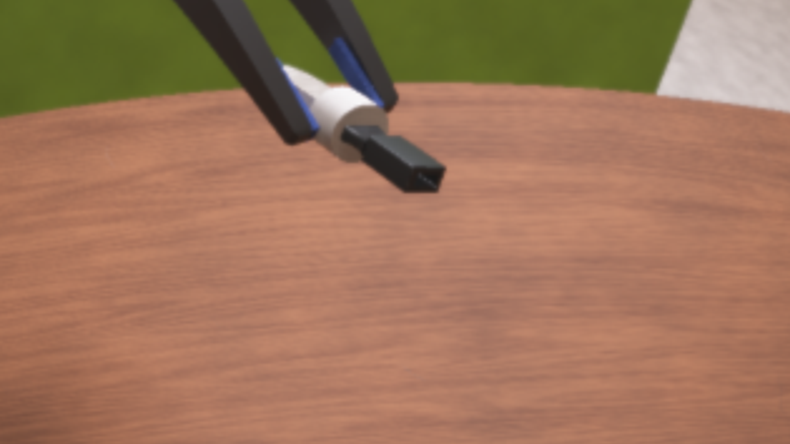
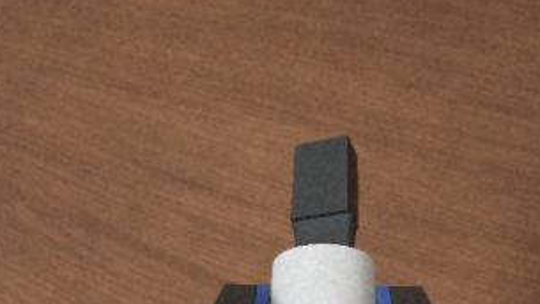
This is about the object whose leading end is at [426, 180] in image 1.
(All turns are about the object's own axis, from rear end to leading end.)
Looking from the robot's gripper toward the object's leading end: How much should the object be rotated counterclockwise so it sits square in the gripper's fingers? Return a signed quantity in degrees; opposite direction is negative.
-19
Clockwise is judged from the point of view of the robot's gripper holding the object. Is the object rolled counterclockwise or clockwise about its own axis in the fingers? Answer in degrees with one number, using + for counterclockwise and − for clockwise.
19
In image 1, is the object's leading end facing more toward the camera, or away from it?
toward
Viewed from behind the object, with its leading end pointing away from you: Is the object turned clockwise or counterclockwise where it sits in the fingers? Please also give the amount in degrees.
counterclockwise, 19°
